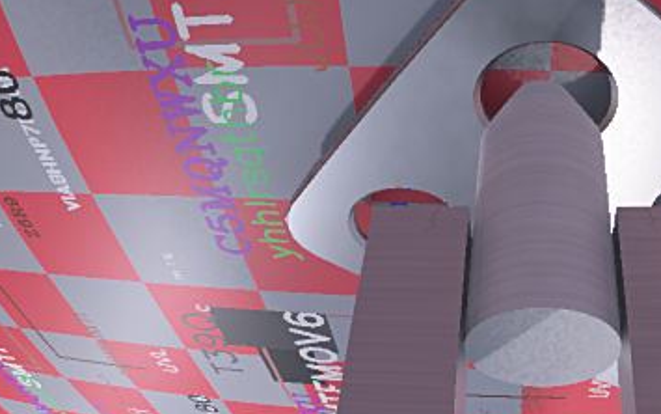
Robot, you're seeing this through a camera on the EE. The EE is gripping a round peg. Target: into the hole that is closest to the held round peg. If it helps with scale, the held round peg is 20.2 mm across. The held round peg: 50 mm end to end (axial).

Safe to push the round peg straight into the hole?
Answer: Yes. It's lined up and straight, so guide it straight in.
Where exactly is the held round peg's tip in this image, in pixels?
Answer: (541, 102)
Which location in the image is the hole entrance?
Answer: (546, 101)
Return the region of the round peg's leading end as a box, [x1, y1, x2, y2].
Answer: [512, 79, 570, 124]
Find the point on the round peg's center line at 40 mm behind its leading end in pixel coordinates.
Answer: (542, 289)
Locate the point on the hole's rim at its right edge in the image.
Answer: (612, 100)
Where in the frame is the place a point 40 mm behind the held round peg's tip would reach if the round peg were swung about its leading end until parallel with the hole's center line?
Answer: (544, 289)
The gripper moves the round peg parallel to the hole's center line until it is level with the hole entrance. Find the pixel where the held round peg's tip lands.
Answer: (541, 96)
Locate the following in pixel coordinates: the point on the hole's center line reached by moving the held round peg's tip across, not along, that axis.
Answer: (546, 107)
